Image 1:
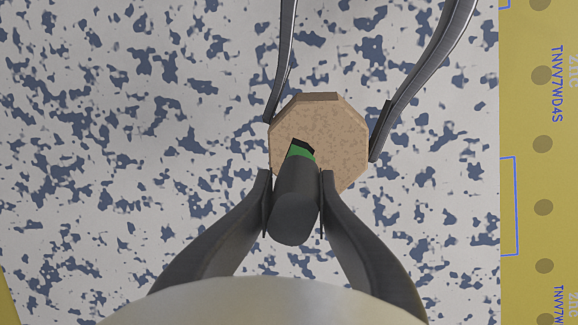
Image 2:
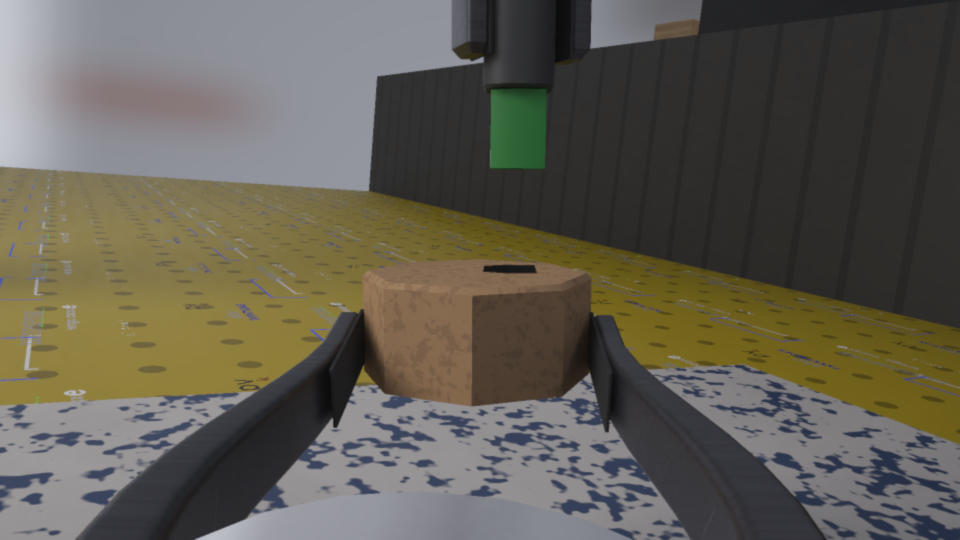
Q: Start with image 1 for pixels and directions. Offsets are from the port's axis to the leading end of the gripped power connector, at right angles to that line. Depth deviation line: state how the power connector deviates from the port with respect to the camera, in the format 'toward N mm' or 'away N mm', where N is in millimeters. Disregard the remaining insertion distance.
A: toward 4.1 mm
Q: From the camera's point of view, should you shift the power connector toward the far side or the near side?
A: The far side
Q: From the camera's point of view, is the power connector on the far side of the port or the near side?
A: The near side
